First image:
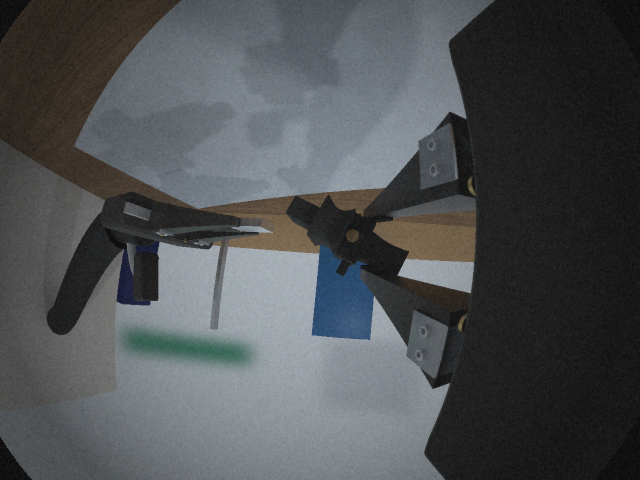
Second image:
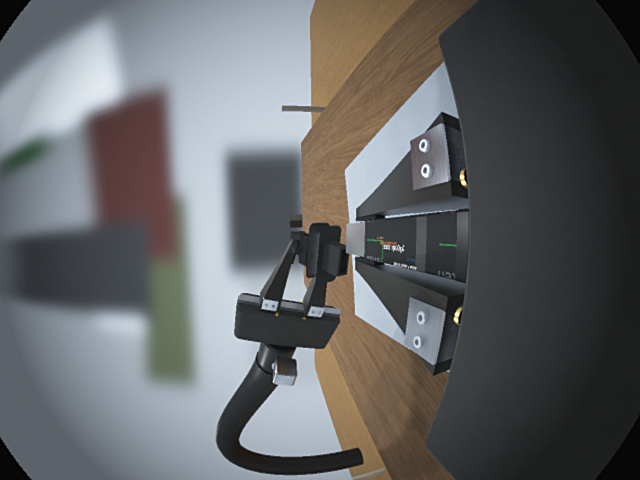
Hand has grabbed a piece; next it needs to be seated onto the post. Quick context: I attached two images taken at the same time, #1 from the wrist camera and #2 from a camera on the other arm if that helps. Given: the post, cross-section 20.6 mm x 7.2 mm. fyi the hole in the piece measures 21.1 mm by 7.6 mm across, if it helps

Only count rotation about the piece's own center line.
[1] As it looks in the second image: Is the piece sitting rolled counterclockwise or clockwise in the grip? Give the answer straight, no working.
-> Counterclockwise

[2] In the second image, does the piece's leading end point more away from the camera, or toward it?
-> Toward

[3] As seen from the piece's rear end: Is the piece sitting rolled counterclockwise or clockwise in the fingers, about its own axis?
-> Clockwise
